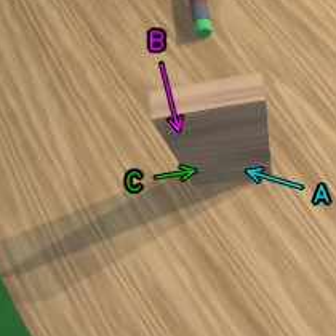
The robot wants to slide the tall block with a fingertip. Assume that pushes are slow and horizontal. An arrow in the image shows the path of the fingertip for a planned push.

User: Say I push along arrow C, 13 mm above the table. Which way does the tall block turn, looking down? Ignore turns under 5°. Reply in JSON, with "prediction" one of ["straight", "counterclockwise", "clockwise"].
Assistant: {"prediction": "straight"}
